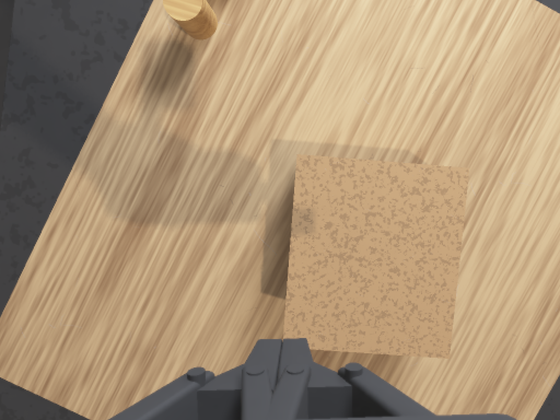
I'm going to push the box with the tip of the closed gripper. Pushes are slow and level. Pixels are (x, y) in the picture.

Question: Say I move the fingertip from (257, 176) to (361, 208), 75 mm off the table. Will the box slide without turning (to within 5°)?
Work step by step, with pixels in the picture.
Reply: In the picture, it goes mostly right.
The center of mass is at (365, 244). Projected to the push's height, it's at (371, 253).
The push's line passes above the center of mass.
Pushing right, above the center of mass, turns it clockwise.
Answer: No
